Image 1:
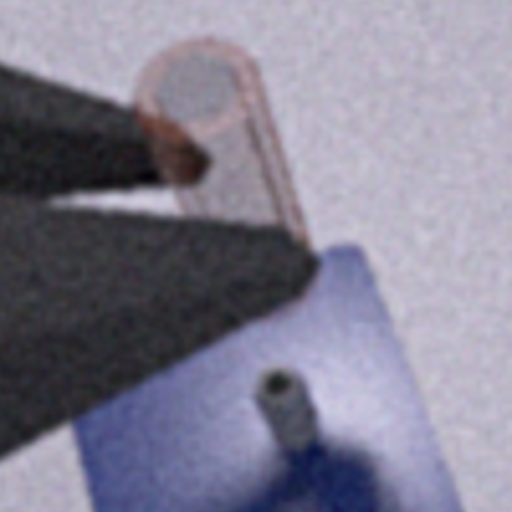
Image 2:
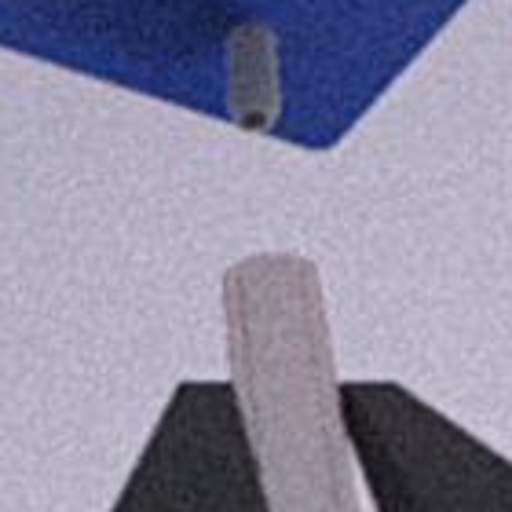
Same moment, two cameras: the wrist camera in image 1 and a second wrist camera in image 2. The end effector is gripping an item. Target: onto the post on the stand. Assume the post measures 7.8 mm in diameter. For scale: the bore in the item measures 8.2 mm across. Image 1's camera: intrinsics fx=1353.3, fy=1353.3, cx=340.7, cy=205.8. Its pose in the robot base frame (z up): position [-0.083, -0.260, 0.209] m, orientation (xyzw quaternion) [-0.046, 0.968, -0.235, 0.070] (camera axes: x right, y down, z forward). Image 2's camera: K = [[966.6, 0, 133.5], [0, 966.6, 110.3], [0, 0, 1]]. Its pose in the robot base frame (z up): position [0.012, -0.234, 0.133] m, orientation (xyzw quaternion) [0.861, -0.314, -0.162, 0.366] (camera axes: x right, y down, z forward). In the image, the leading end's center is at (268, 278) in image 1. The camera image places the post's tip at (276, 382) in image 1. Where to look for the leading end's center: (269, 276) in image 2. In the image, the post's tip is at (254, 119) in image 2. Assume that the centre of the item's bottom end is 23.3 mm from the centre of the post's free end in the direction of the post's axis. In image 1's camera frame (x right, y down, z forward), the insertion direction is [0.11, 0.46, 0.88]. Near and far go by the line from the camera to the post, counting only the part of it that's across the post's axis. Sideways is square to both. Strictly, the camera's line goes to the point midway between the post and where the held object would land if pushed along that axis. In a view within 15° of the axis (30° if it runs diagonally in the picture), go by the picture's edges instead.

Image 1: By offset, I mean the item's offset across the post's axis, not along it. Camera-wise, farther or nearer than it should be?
Farther
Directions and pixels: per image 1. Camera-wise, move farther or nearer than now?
Nearer
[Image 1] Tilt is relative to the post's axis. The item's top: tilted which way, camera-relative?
Away from the camera.
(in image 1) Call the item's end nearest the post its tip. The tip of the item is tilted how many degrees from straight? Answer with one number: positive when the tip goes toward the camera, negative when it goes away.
+5°
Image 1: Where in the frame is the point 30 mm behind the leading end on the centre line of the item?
(215, 137)
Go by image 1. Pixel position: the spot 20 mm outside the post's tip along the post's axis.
(251, 325)
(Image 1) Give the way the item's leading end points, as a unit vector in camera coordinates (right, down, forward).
[0.14, 0.53, 0.84]
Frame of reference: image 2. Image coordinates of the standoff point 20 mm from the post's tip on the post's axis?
(259, 232)
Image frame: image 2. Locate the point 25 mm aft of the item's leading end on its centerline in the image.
(295, 466)
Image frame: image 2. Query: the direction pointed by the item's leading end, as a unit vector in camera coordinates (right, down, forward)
[-0.02, -0.75, 0.66]
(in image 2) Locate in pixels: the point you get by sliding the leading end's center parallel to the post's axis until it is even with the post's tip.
(262, 142)
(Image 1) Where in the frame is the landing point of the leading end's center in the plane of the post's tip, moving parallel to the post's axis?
(296, 349)
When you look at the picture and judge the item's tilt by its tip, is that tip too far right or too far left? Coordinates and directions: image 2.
The tip is too far left.
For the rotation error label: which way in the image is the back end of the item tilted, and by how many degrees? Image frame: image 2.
Right, 4°
